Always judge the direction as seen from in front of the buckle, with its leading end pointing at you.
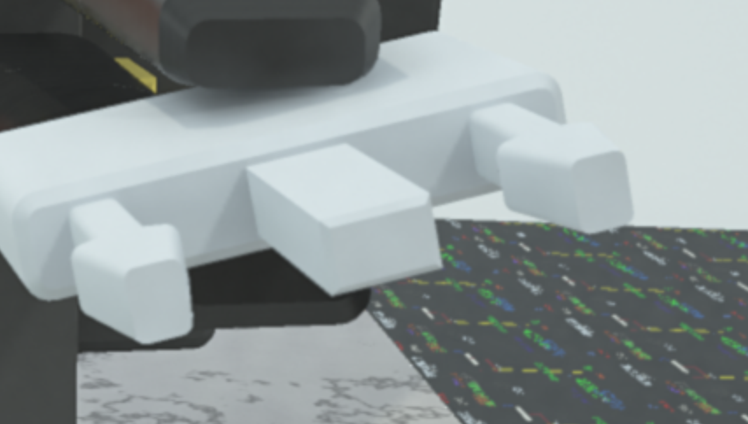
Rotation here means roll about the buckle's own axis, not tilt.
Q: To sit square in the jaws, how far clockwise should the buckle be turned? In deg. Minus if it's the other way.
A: 12

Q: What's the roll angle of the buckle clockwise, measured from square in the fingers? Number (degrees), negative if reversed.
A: -12
